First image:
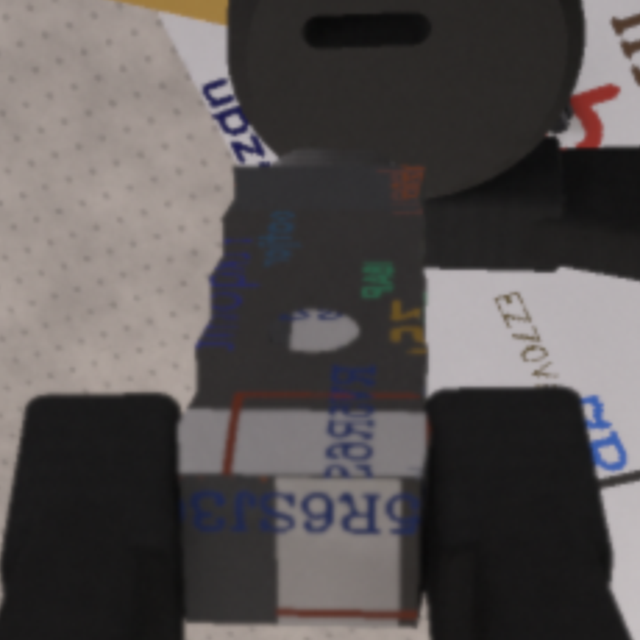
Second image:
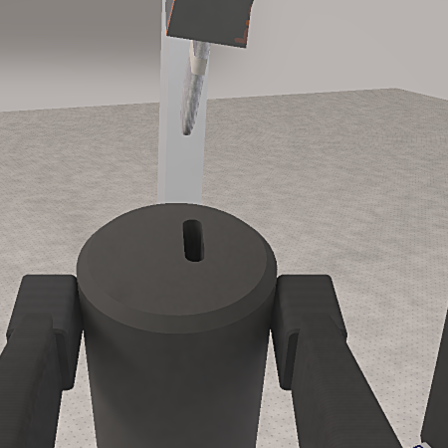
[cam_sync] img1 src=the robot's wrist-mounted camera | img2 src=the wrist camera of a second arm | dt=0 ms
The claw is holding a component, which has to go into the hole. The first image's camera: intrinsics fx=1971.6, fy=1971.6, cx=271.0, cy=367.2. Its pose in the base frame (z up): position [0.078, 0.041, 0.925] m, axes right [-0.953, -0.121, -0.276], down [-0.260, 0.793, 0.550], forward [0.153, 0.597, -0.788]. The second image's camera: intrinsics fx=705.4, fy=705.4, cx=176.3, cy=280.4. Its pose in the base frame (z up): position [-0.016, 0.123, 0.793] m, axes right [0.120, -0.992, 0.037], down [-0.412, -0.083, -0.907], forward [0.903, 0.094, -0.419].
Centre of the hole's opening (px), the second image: [193, 239]
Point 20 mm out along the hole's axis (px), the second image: [195, 146]
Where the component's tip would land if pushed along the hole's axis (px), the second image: [184, 228]
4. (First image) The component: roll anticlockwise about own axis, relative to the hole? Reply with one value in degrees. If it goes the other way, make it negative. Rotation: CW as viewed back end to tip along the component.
-1
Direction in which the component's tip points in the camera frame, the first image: [0.06, -0.46, 0.88]
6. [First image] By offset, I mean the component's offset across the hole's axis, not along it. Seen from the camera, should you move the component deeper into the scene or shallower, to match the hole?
Shallower
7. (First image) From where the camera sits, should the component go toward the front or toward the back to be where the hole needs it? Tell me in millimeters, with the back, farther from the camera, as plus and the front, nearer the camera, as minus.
-1.5 mm
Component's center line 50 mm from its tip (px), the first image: [312, 416]
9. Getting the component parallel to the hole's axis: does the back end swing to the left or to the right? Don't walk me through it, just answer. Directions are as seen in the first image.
Right
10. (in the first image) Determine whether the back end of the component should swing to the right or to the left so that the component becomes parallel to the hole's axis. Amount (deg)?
Right, 3 degrees
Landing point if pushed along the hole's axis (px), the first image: [330, 46]
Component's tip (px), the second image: [185, 124]
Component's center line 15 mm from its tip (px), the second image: [201, 38]
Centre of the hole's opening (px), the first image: [366, 30]
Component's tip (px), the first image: [335, 157]
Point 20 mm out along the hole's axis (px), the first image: [374, 128]
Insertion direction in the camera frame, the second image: [0.00, 0.76, 0.65]
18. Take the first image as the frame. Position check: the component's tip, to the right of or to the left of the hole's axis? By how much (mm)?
Left, 3.8 mm
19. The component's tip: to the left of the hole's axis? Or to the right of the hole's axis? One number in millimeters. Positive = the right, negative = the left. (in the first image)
-3.8
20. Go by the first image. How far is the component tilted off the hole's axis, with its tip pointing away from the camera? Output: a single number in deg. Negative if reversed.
9
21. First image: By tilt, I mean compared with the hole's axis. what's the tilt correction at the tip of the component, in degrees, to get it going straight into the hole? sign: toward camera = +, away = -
+9°
